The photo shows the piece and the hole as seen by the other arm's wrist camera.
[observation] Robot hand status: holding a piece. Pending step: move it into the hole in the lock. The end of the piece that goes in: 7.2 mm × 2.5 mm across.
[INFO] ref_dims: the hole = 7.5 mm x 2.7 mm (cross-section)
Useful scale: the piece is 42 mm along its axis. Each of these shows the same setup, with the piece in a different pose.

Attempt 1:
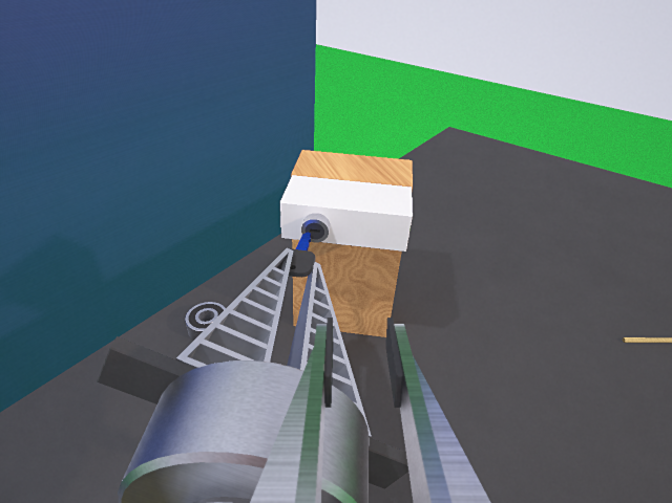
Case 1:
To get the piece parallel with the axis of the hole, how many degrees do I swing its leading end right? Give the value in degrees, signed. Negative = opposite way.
-4
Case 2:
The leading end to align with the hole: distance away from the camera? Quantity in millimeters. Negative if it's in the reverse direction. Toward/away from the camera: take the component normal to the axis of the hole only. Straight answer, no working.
-2.3

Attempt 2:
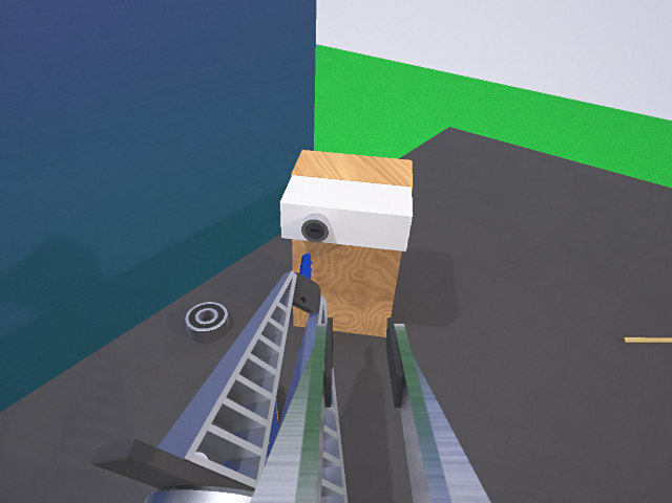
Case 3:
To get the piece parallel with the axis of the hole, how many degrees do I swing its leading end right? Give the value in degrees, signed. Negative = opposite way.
6

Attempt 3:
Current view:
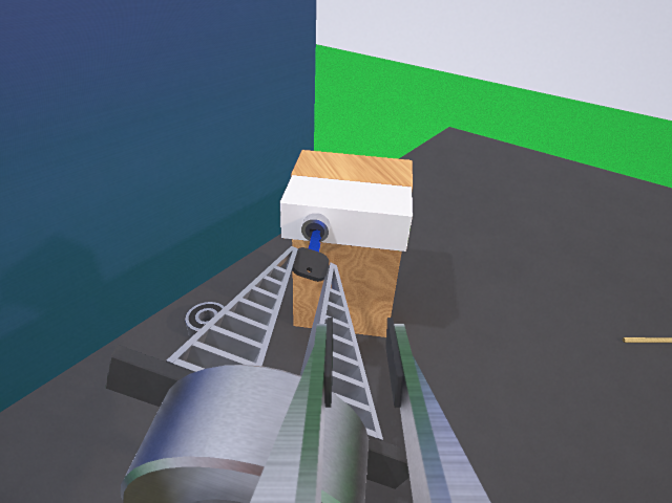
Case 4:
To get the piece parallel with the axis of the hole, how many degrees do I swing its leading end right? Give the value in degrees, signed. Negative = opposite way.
2
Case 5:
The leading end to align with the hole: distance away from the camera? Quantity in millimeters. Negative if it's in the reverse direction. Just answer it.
0.8
